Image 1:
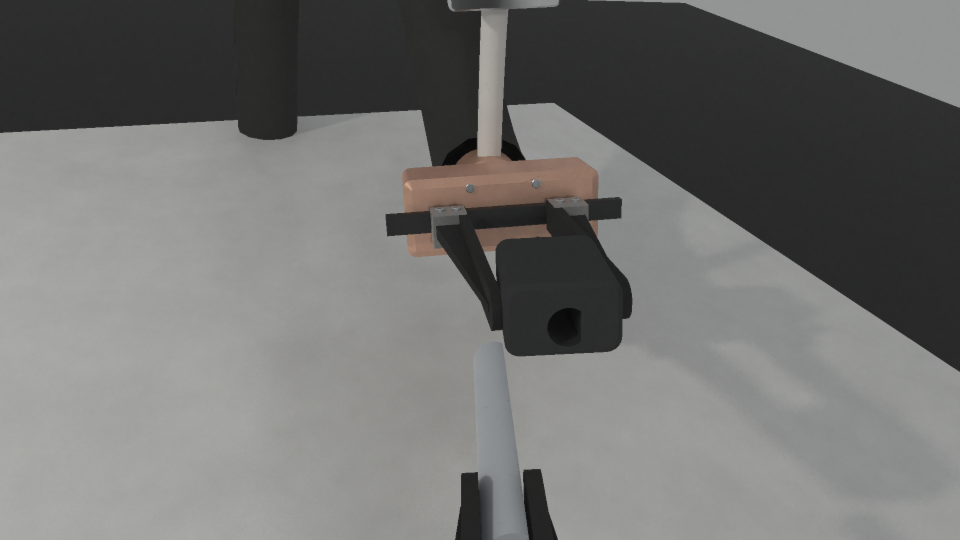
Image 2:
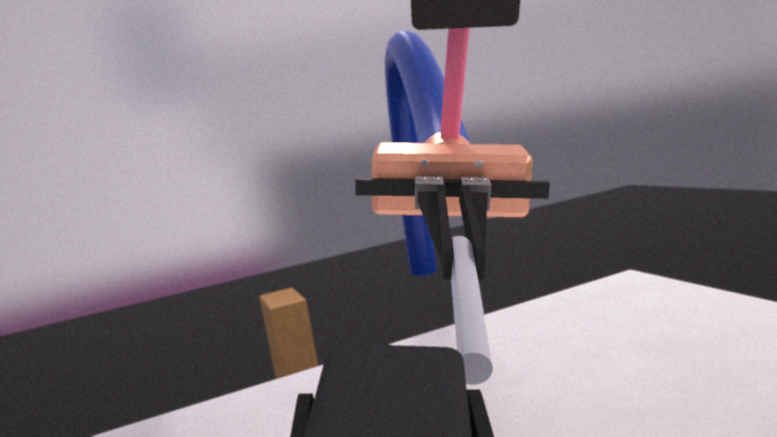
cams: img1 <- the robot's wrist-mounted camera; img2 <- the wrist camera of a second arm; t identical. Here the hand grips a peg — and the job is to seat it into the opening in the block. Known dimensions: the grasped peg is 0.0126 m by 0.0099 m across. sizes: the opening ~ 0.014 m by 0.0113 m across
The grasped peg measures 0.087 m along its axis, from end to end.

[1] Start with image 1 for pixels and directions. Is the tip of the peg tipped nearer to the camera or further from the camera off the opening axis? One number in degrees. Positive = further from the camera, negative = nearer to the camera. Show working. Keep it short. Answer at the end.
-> Tip at [493, 359]
50 mm back along its center line: [502, 451]
If it were straight, that would be at [502, 451]
The difference has a component of 0.0 px nearer to the camera
At about 3.48 px/mm, that's 0.0 / 3.48 = 0.0 mm
Its rear end leans asin(0.0 / 50) = 0° that way
Answer: 0
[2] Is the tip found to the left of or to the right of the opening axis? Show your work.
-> Tip at [493, 359], opening at [568, 327]
Gap along the axis ≈ 13.4 mm
Pushed straight in, it lands at [491, 341]
Its miss has a component of 78.1 px to the left
Scale that way ≈ 3.02 px/mm
Offset = 78.1 / 3.02 = 25.9 mm
Answer: Left
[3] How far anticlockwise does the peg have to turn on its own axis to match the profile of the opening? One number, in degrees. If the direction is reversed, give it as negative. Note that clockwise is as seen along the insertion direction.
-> -5
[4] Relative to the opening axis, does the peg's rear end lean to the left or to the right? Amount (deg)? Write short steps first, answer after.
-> Tip at [493, 359]
50 mm back along its center line: [502, 451]
If it were straight, that would be at [502, 451]
The difference has a component of 0.0 px to the right
At about 4.03 px/mm, that's 0.0 / 4.03 = 0.0 mm
Its rear end leans asin(0.0 / 50) = 0° that way
Answer: 0°
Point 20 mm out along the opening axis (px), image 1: [577, 354]
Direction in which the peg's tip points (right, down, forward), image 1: [-0.03, -0.32, 0.95]
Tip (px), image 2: [472, 368]
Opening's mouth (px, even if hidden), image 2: [389, 384]
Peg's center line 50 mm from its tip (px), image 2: [463, 289]
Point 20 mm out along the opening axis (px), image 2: [393, 344]
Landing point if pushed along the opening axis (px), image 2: [476, 397]
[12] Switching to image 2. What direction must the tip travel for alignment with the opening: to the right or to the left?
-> Left
